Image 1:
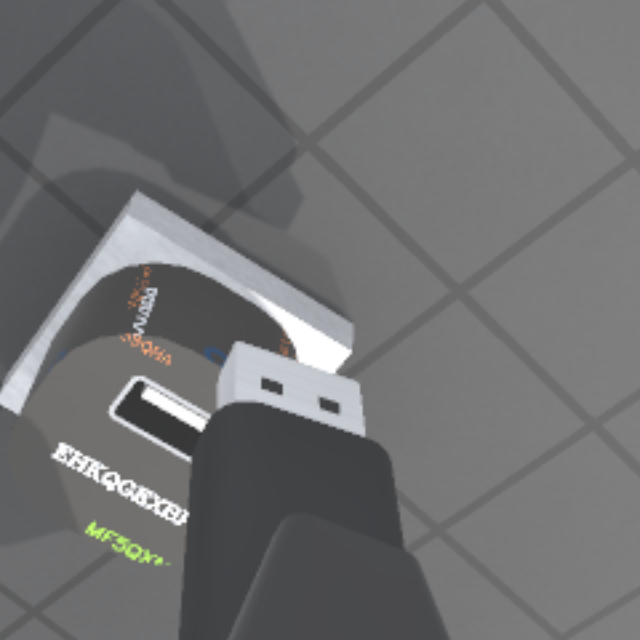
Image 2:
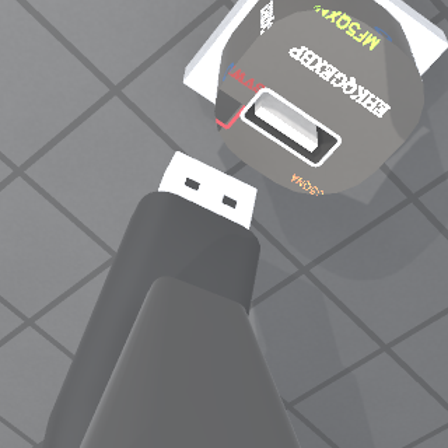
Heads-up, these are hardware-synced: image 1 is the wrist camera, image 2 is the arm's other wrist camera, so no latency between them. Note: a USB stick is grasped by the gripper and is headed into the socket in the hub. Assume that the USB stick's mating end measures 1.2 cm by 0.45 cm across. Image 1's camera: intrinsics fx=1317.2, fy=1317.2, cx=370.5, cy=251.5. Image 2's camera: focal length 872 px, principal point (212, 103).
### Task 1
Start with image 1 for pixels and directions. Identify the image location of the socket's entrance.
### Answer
(181, 428)
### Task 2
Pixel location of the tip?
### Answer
(289, 380)
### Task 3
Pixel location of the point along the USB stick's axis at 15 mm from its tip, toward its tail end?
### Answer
(293, 483)
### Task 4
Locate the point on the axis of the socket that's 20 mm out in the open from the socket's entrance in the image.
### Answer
(144, 576)
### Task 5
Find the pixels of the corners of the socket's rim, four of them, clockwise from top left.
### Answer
(138, 378), (251, 443), (223, 475), (111, 413)
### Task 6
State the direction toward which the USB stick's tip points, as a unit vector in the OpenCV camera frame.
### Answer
[-0.08, -0.46, 0.88]
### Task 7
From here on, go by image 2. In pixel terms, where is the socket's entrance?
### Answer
(291, 128)
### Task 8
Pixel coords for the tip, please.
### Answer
(210, 181)
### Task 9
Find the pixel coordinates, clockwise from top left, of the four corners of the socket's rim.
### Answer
(264, 89), (339, 140), (316, 164), (242, 116)
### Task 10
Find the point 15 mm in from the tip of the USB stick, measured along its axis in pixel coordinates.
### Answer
(190, 250)
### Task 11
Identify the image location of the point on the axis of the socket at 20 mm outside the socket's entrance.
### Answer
(295, 215)
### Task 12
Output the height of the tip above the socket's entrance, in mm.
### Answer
2.3 mm
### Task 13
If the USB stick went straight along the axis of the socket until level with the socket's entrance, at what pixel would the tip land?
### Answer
(211, 172)
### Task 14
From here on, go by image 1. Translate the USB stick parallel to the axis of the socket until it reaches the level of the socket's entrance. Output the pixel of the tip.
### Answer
(291, 365)
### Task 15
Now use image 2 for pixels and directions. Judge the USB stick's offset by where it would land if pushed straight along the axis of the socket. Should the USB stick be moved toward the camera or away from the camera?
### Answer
toward the camera
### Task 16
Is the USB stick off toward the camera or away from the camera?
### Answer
away from the camera
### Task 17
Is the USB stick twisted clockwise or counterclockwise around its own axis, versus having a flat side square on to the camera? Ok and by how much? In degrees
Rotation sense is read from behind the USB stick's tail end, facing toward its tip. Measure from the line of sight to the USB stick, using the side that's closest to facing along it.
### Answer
Clockwise, 11°
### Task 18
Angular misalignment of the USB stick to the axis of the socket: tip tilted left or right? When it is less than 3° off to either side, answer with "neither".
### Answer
Right
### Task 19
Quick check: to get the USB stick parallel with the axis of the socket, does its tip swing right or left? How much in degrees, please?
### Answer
Left, 6°
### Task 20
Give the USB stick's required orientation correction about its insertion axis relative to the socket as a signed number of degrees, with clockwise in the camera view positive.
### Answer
11°
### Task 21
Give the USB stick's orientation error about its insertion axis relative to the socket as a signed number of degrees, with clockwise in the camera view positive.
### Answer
-11°
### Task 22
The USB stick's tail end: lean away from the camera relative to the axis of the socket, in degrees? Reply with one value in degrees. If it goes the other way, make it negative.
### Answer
1
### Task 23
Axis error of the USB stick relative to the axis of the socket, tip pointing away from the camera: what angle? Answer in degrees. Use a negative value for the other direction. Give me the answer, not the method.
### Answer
-1
